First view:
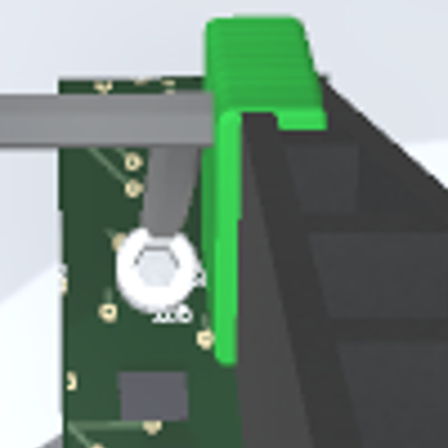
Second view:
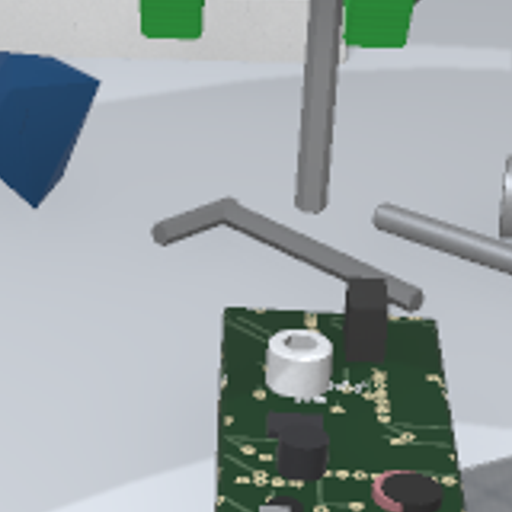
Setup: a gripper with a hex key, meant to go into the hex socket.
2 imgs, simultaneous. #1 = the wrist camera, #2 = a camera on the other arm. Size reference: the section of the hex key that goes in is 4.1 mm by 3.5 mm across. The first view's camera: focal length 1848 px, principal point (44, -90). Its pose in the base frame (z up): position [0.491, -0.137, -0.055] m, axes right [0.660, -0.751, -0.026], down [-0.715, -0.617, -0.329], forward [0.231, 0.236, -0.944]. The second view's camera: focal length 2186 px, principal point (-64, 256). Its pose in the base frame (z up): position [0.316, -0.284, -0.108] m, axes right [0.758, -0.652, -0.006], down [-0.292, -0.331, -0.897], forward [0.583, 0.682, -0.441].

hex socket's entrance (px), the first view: (156, 264)
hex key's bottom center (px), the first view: (162, 221)
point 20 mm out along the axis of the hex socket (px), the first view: (163, 232)
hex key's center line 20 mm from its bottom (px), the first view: (171, 180)
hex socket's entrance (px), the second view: (300, 342)
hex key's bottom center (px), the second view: (310, 208)
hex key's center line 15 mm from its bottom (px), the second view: (318, 98)
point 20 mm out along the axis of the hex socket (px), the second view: (311, 203)
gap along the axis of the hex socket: 19 mm
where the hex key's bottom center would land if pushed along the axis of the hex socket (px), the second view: (300, 338)
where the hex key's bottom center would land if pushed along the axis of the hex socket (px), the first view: (156, 253)
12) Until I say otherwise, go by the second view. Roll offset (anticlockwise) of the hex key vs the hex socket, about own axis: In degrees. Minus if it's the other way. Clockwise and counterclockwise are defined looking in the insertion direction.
-1
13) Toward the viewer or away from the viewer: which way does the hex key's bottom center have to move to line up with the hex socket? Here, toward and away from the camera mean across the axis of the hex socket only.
toward
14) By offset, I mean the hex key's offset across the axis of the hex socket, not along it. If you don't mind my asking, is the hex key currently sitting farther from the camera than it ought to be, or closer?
farther
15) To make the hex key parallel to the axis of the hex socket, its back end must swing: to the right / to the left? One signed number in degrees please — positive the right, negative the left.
0
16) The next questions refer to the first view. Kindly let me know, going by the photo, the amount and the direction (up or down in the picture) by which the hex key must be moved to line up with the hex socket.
Down, 1 mm
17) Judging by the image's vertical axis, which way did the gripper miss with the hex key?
Up
